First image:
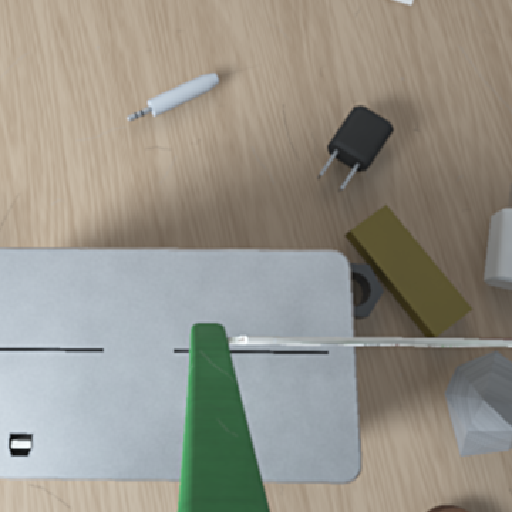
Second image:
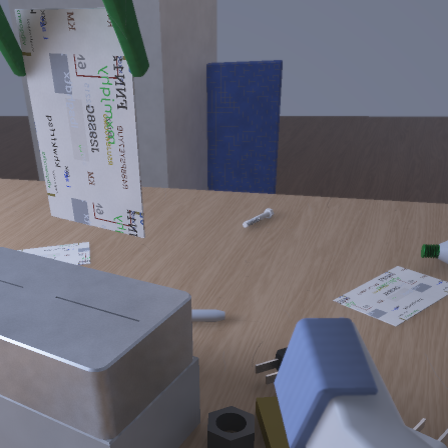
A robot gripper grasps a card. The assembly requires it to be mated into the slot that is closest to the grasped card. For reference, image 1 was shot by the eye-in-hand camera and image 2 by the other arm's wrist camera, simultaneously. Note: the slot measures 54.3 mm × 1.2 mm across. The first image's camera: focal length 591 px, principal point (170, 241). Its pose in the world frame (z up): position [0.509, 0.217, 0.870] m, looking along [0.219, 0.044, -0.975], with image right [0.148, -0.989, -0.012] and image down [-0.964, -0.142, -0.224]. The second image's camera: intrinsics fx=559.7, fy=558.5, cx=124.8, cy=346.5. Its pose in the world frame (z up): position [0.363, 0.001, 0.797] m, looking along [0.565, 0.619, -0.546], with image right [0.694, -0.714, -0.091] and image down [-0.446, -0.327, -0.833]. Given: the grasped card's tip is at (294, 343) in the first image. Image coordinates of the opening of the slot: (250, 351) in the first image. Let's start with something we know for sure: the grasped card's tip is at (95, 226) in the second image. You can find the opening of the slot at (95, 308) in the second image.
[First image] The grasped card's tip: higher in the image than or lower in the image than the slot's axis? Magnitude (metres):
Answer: Higher, 0.0005 m

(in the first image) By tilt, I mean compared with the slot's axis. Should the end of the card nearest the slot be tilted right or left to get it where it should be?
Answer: right

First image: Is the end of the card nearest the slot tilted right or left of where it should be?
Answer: left

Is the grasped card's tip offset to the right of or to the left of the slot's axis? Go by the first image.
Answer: Right

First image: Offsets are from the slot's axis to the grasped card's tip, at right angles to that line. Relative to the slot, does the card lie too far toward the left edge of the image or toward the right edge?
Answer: It lies too far toward the right edge.

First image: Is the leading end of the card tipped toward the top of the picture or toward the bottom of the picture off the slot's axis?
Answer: Up

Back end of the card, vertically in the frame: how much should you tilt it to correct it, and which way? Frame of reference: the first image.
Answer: 3°, up

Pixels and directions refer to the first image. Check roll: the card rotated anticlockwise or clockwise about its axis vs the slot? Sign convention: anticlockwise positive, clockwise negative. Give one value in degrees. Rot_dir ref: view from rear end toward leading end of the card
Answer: 0
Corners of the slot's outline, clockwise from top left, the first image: (176, 349), (325, 350), (325, 354), (176, 352)
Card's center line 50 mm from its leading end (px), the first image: (355, 342)
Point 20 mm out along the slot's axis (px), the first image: (258, 349)
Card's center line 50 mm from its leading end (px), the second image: (81, 111)
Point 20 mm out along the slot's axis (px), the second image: (90, 272)
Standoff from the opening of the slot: 0.0445 m
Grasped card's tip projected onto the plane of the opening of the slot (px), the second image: (106, 310)
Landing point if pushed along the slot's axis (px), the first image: (270, 350)

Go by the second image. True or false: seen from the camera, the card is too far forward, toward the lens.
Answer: True
